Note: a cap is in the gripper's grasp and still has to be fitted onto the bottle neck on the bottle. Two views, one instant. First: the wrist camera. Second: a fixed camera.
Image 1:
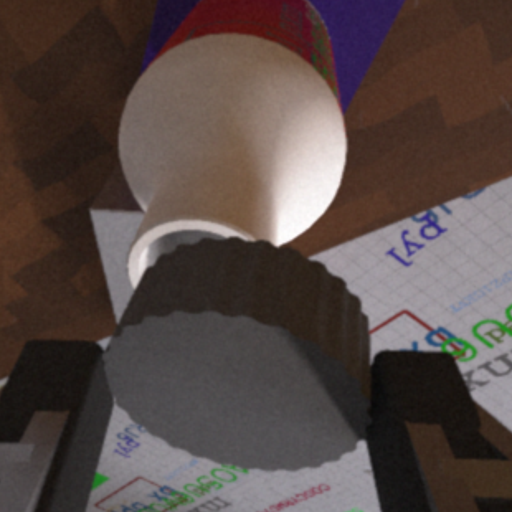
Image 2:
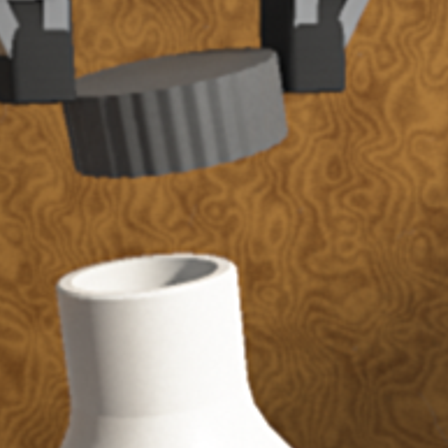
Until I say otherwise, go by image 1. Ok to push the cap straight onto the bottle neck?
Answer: No. Tilt the cap's back end 5° right and 3° to the near side, pivoting on its leading end. Move the cap 0.0082 m left and 0.0078 m to the far side. Then guide it straight on.
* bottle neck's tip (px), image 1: [199, 279]
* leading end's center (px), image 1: [247, 327]
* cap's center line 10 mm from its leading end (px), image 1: [232, 395]
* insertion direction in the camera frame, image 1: [0.12, -0.60, 0.79]
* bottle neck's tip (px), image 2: [145, 273]
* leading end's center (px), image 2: [180, 149]
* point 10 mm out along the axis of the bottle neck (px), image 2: [137, 201]
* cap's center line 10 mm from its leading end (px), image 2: [168, 78]
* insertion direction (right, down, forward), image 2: [0.09, 0.94, 0.32]
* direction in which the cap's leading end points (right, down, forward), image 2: [0.16, 0.91, 0.38]
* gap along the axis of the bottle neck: 0.0152 m
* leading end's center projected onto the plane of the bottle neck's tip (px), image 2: [191, 255]
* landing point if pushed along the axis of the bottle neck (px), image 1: [256, 252]
